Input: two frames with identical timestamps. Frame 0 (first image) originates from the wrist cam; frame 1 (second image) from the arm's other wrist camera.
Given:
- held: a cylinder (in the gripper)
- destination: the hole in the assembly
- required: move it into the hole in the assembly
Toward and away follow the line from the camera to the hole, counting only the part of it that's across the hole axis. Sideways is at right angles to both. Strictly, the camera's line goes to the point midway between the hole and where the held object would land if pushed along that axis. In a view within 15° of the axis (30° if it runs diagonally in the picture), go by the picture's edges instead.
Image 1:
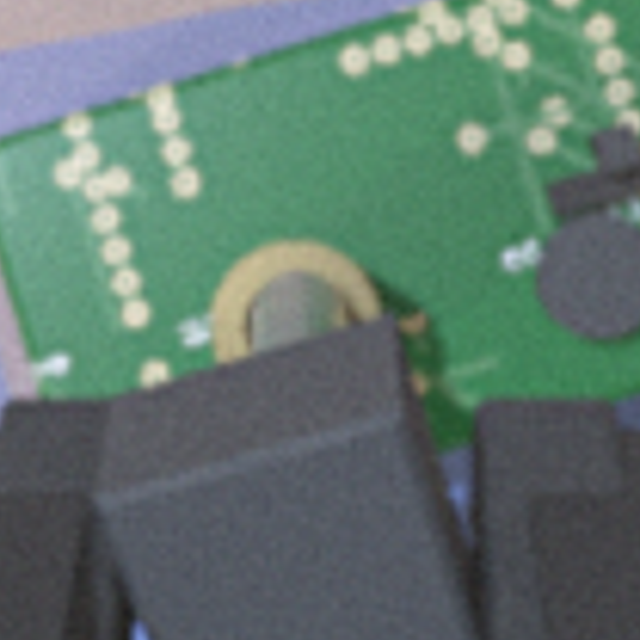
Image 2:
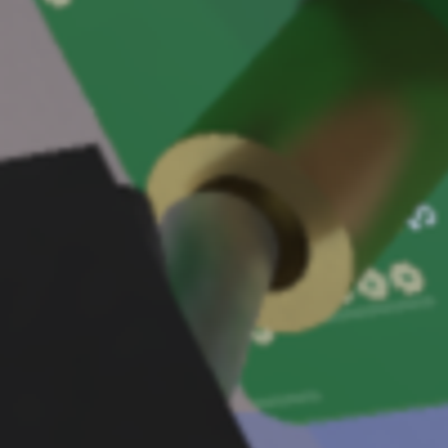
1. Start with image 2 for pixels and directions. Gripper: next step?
Swing the cylinder's back end 12 degrees to the left and 14 degrees further from the camera, pivoting on its leading end. Shift the cylinder 0.8 mm to the right. Then push it straight in.
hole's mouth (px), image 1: [295, 326]
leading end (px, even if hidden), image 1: [298, 310]
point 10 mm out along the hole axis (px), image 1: [288, 330]
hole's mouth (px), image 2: [247, 235]
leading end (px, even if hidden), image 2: [218, 238]
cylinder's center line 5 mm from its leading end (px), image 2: [195, 303]
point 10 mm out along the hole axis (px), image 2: [128, 372]
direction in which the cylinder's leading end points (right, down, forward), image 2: [0.21, -0.56, 0.80]
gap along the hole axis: 0.8 mm
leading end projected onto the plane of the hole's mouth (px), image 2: [227, 228]
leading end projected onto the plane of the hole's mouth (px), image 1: [299, 309]
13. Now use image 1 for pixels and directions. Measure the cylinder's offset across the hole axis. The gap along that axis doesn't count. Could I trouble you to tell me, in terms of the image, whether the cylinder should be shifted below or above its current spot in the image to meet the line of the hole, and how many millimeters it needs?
Below, 0.9 mm
